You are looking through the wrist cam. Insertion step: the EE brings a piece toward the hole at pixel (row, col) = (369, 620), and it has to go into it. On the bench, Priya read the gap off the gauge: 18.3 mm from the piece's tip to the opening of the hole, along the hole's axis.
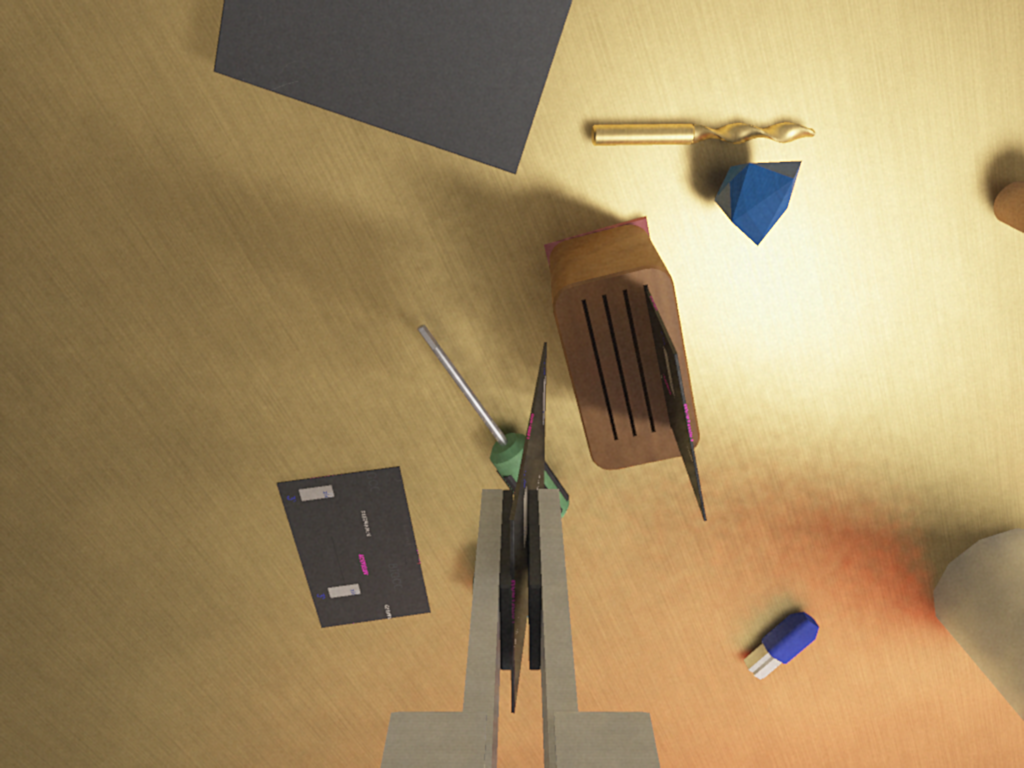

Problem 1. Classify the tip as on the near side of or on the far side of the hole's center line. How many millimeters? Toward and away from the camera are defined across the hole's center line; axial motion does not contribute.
Far side, 5 mm
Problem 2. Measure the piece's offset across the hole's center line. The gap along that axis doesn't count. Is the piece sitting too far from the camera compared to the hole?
Yes
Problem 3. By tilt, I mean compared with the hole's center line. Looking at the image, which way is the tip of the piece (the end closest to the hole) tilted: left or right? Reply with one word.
right
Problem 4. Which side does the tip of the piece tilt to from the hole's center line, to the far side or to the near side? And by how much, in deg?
Far side, 1°
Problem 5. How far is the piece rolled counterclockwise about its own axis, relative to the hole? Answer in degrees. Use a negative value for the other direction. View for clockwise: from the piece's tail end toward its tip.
-15
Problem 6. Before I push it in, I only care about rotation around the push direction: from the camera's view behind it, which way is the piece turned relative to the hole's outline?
Clockwise
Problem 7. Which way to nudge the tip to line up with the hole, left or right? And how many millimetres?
Right, 27 mm
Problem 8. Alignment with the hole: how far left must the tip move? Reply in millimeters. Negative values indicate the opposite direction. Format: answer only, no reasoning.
-27
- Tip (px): (544, 419)
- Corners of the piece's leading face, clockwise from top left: (544, 345), (547, 346), (544, 485), (541, 485)
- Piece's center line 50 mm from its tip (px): (529, 517)
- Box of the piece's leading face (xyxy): [541, 345, 547, 485]
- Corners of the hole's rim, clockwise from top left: (602, 297), (606, 296), (636, 433), (632, 434)
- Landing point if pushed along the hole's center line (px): (543, 392)
